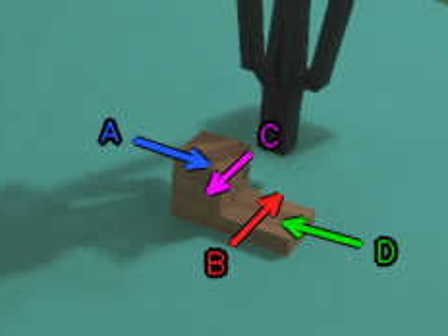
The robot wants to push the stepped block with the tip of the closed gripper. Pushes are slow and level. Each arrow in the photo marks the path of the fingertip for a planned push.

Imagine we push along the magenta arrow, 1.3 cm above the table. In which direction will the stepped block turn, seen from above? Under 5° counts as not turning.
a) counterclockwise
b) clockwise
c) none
a
